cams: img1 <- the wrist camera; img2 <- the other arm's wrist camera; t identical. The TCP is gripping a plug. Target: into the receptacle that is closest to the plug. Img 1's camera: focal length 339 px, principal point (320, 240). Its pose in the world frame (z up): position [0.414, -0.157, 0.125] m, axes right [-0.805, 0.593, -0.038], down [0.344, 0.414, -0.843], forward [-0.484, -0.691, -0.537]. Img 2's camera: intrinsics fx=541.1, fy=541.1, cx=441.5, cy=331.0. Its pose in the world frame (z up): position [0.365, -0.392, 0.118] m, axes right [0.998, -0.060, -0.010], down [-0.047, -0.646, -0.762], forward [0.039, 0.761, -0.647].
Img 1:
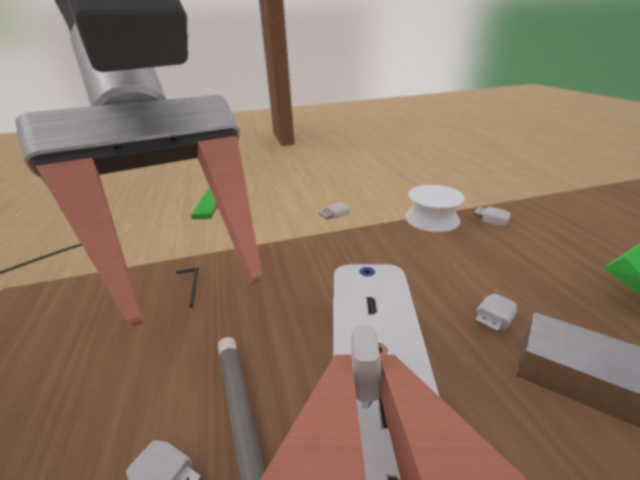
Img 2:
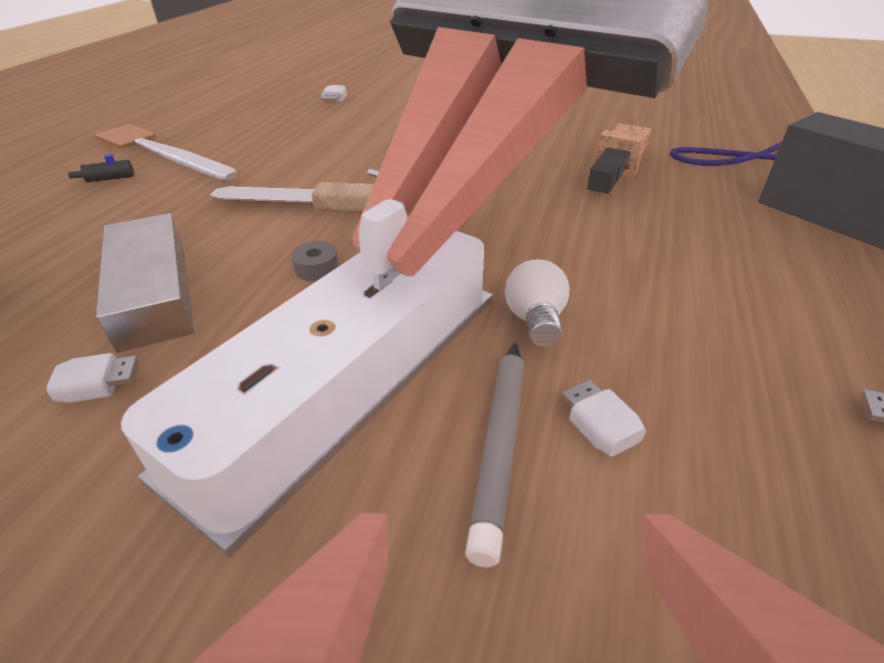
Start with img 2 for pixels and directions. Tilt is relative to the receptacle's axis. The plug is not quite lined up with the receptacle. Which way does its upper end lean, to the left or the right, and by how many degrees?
To the right, 2.1°
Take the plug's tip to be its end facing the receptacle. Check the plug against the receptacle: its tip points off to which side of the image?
Left
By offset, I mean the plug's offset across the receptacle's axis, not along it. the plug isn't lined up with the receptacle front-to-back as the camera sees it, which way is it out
forward, toward the camera
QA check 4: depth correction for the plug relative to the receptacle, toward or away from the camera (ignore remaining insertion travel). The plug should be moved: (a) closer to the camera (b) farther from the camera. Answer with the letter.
b
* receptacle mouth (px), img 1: (386, 411)
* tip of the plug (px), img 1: (366, 392)
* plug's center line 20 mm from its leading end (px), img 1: (365, 360)
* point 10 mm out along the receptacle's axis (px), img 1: (387, 396)
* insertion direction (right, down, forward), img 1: [0.04, 0.84, 0.54]
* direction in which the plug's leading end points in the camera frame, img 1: [0.08, 0.84, 0.54]
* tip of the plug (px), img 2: (386, 279)
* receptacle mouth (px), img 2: (376, 287)
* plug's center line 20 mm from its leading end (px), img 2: (384, 235)
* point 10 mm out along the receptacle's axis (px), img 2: (374, 267)
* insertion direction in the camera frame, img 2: [0.01, 0.76, 0.65]
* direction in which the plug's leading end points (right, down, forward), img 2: [-0.03, 0.75, 0.66]
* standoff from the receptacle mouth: 8.7 mm
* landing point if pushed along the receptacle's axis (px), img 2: (388, 297)
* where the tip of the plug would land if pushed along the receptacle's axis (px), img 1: (365, 404)
